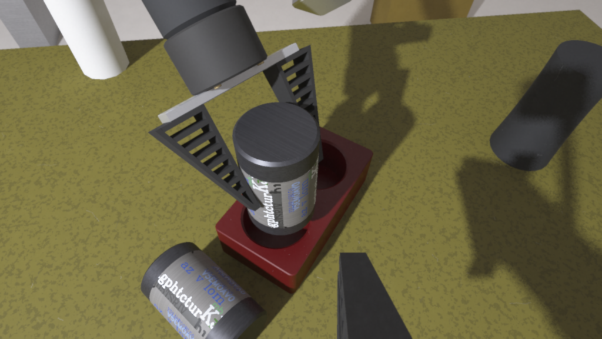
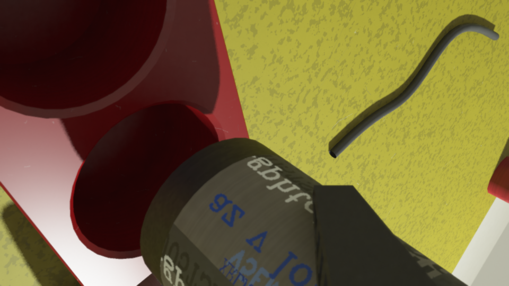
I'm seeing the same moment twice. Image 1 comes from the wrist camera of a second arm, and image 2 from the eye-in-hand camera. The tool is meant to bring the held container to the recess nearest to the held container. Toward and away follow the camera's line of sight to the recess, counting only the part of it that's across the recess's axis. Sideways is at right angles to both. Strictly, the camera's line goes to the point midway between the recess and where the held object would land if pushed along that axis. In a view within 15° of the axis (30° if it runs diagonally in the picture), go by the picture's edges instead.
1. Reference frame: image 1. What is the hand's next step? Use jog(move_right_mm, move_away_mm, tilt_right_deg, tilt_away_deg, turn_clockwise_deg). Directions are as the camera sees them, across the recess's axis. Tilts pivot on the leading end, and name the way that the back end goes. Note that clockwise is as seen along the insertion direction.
jog(-4.3, 4.8, 1, -1, 0)
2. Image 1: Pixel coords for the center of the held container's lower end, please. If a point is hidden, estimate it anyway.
(281, 206)
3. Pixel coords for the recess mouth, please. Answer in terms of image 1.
(276, 215)
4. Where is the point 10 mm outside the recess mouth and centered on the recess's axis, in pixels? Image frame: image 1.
(276, 209)
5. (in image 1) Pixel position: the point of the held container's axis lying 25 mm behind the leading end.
(280, 189)
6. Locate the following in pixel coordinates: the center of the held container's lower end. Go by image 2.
(211, 209)
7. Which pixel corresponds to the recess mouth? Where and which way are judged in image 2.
(157, 183)
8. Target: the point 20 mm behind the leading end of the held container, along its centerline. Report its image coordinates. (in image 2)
(248, 242)
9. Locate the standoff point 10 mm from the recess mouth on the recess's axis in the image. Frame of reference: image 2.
(172, 196)
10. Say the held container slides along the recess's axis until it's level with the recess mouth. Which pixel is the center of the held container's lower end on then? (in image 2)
(172, 175)
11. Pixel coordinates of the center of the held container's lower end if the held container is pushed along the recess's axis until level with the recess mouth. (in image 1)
(281, 220)
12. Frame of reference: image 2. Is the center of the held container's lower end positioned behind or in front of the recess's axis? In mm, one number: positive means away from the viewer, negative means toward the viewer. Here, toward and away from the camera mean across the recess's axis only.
3.2
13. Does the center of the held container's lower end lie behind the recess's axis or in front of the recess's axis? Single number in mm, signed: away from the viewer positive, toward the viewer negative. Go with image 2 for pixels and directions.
3.2
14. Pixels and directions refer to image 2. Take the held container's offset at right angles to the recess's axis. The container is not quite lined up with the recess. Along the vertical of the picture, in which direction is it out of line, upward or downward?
Upward
